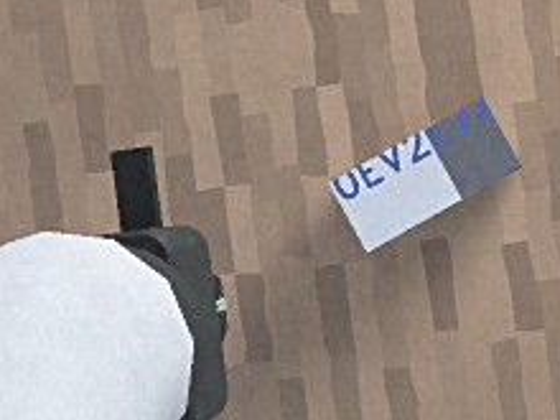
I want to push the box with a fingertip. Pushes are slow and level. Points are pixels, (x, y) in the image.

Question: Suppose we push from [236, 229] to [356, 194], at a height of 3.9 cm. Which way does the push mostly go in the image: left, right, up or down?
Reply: right

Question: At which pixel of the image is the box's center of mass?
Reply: [428, 175]

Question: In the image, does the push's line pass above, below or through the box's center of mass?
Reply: Through it

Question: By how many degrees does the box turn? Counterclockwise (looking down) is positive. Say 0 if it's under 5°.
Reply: 0
